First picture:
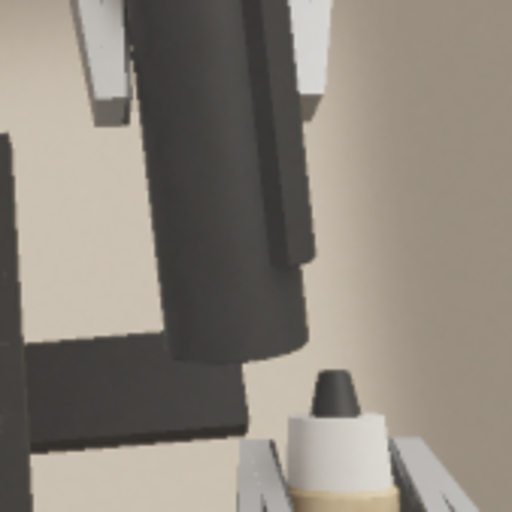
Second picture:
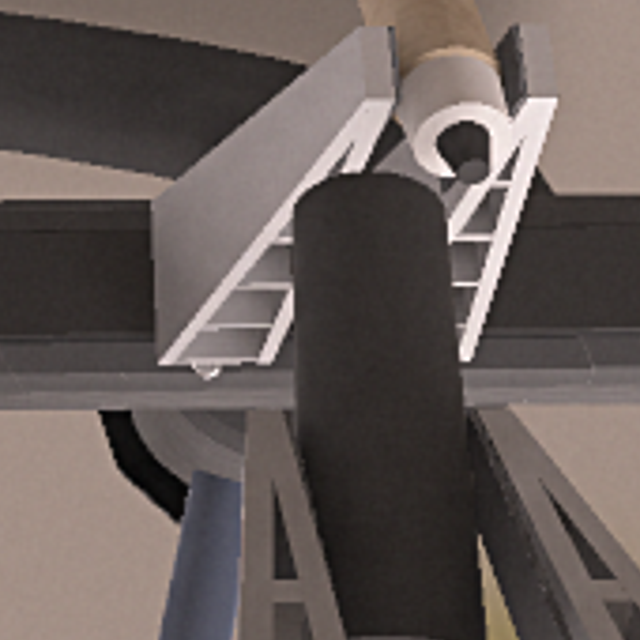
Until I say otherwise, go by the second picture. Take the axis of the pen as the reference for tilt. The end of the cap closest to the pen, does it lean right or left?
It leans right.
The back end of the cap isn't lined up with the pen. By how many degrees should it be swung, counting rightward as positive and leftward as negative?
+9°
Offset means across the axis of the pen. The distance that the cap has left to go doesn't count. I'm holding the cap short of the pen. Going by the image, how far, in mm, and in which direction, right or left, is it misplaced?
11 mm, left
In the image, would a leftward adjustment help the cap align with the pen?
No
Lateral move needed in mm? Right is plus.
11 mm
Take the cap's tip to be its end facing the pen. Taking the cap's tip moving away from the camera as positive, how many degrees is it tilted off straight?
-8°
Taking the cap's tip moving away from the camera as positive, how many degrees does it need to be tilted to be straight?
8°
